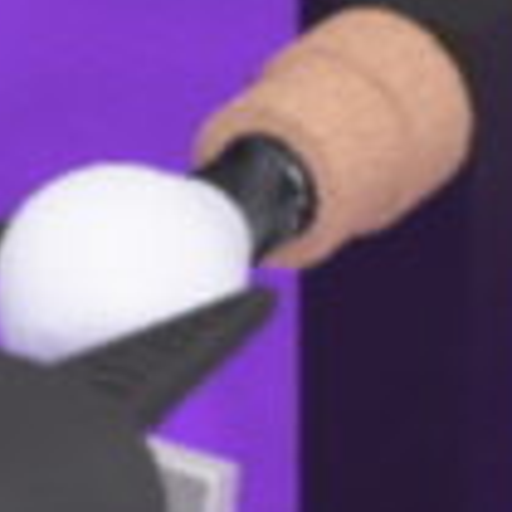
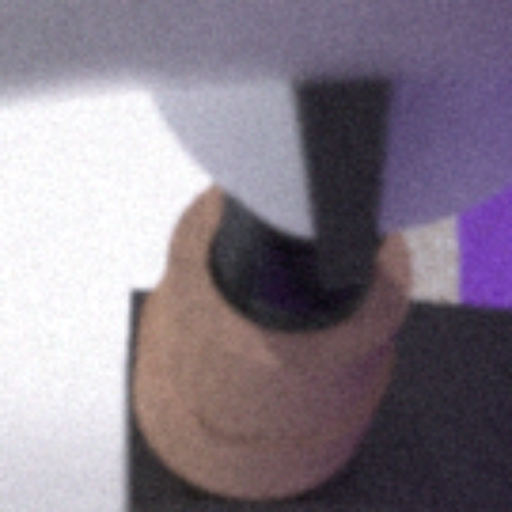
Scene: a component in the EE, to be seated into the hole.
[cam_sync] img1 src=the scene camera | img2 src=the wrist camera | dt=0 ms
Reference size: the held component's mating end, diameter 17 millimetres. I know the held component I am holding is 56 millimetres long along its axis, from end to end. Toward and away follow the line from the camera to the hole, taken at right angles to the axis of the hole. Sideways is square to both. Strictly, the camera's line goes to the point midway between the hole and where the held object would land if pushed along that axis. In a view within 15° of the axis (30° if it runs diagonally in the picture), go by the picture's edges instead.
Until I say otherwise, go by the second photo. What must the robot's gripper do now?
It's lined up and straight, so push it straight in.
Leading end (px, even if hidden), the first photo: [264, 190]
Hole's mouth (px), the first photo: [267, 186]
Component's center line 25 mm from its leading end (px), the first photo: [170, 256]
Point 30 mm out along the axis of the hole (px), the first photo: [154, 268]
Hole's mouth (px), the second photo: [291, 263]
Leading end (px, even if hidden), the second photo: [293, 255]
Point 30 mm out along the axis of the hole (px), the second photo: [344, 95]
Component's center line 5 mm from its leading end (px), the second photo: [300, 231]
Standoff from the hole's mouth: 1.2 mm
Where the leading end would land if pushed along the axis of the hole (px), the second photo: [292, 261]
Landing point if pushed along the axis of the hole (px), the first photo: [269, 187]
